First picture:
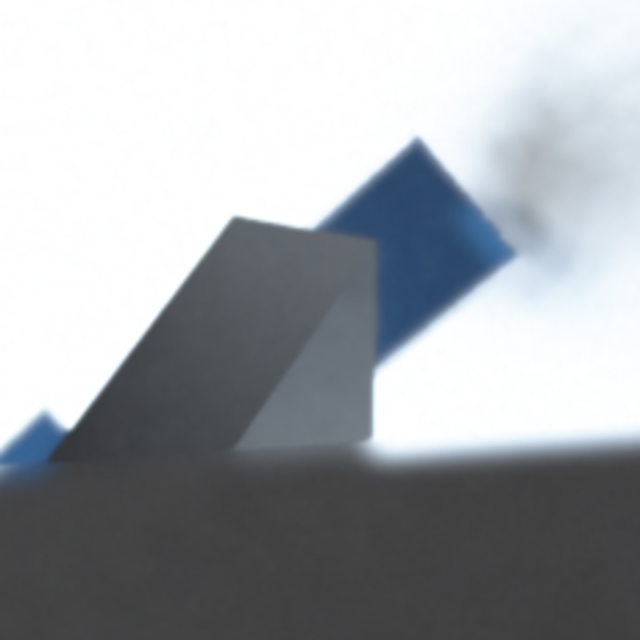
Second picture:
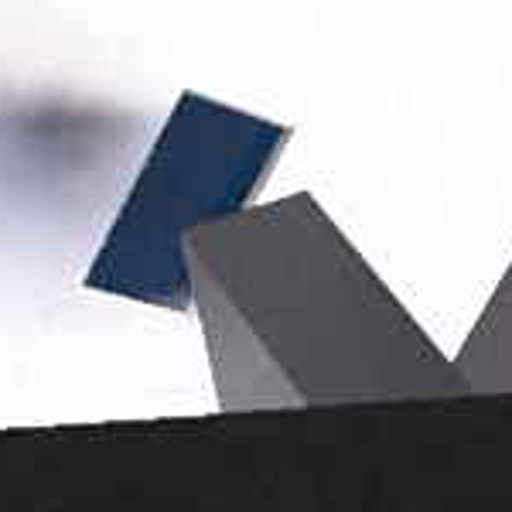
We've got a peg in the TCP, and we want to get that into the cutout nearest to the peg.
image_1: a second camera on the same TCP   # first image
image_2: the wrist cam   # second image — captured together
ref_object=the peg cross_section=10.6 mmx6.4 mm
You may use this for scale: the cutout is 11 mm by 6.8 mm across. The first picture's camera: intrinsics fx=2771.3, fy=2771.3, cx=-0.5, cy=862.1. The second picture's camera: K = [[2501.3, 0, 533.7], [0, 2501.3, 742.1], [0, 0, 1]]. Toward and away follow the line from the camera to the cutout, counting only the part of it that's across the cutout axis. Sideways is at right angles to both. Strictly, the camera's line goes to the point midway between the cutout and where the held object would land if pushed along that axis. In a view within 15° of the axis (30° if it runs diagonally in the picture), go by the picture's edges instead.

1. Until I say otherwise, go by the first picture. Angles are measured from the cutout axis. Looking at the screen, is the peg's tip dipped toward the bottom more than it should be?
No
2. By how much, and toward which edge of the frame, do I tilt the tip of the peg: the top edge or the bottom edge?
9° toward the bottom edge
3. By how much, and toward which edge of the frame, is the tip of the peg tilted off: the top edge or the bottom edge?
9° toward the top edge
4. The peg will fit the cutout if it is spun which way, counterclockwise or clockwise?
clockwise
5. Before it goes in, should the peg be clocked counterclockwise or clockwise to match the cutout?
clockwise
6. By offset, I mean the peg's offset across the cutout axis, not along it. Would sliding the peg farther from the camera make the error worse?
No
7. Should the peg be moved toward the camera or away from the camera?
away from the camera
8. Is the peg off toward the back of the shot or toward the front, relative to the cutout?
Toward the front
